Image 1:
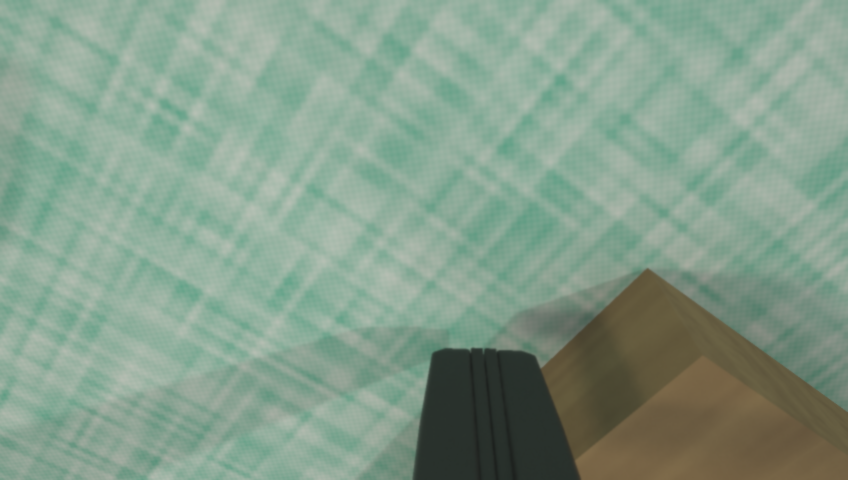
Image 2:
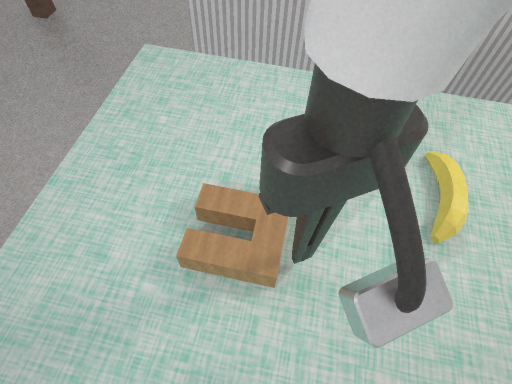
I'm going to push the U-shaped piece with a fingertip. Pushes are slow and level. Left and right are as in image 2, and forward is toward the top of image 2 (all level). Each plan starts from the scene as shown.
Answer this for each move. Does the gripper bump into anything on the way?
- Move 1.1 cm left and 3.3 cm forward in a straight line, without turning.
Yes.
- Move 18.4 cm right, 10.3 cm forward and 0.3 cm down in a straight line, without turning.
Yes.
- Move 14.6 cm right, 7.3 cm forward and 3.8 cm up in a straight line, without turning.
No.
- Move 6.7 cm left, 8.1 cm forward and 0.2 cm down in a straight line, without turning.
Yes.
